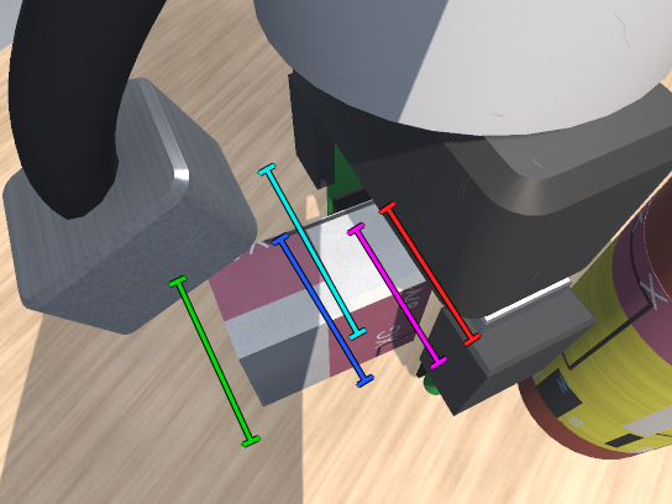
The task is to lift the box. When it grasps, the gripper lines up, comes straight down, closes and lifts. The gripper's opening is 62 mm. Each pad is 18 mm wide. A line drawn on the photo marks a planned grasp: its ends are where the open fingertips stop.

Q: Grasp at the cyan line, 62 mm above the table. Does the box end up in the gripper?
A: No.
